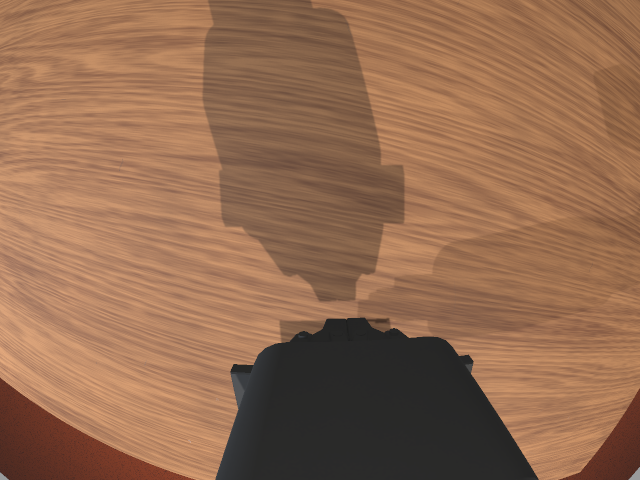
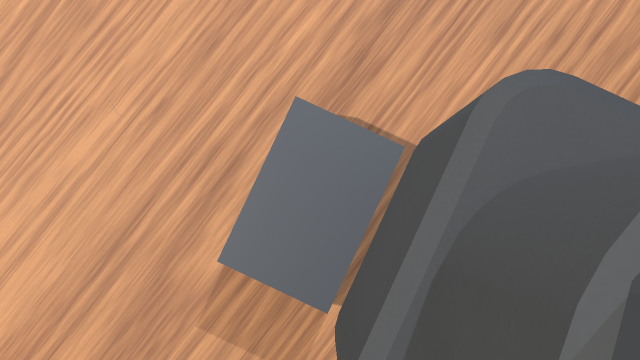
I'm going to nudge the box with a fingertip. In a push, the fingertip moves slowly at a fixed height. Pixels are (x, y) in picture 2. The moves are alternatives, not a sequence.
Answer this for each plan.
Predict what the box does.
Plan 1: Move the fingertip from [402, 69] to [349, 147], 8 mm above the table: It slides along with almost no turn.
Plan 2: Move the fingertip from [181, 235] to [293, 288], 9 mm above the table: It slides, and turns counterclockwise by about 40° (seen from above).
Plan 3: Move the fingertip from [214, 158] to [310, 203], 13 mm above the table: It slides along with almost no turn.
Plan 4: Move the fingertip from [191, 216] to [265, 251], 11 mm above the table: It slides, and turns counterclockwise by about 15° (seen from above).
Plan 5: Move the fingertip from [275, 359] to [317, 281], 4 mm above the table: It slides, and turns counterclockwise by about 15° (seen from above).
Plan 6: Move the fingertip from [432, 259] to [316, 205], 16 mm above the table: It slides along with almost no turn.
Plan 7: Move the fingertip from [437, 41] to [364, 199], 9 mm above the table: It slides, and turns clockwise by about 30° (seen from above).
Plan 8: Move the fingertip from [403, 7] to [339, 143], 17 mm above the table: It slides along with almost no turn.
